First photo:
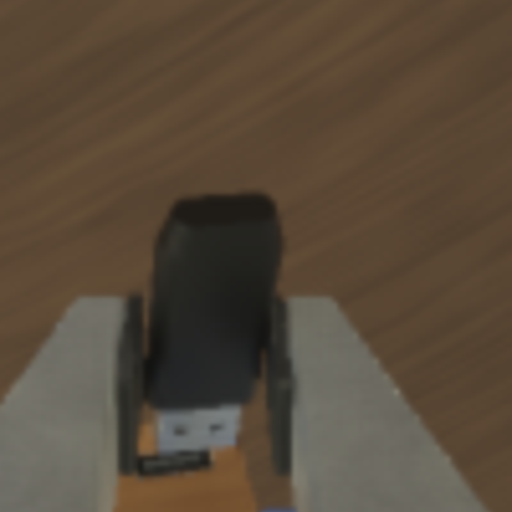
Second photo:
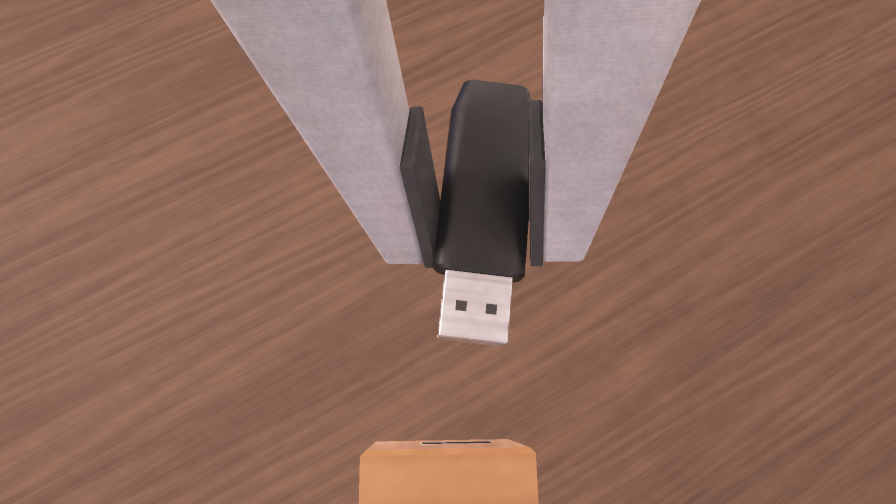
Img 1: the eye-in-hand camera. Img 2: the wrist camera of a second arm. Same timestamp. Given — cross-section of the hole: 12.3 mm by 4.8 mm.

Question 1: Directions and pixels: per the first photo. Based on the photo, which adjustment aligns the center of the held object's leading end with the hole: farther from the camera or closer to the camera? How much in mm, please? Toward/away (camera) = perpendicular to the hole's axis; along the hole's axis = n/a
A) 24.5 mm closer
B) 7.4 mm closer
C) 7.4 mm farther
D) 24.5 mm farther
C
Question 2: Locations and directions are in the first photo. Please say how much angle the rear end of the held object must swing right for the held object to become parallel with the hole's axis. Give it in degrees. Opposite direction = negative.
-7
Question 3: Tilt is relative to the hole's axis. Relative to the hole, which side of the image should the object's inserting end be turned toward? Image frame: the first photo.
Right
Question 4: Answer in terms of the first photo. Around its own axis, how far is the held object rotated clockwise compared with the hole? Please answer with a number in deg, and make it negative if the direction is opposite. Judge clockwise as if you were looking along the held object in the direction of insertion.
-1
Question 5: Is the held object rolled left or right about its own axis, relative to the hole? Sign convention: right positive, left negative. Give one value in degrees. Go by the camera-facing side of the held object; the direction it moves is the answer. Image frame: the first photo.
1
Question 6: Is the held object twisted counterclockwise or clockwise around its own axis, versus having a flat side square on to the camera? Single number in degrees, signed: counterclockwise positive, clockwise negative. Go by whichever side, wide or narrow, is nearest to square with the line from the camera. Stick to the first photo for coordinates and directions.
17
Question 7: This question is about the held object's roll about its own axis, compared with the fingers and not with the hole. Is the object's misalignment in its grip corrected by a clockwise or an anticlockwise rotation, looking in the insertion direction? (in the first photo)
Clockwise
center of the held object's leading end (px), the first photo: (192, 439)
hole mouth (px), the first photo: (173, 462)
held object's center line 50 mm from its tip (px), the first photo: (224, 209)
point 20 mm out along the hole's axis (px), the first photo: (166, 393)
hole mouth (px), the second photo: (456, 442)
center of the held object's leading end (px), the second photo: (471, 341)
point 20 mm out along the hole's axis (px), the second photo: (454, 331)
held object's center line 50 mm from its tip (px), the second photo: (495, 90)
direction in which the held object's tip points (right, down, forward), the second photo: [-0.11, 0.96, -0.27]
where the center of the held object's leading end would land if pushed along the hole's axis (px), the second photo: (474, 445)
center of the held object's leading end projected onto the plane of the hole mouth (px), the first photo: (197, 496)
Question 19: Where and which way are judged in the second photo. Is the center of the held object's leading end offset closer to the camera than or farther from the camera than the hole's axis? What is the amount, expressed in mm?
closer, 7.5 mm
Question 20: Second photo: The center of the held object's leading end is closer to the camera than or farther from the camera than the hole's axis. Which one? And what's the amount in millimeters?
closer, 7.5 mm
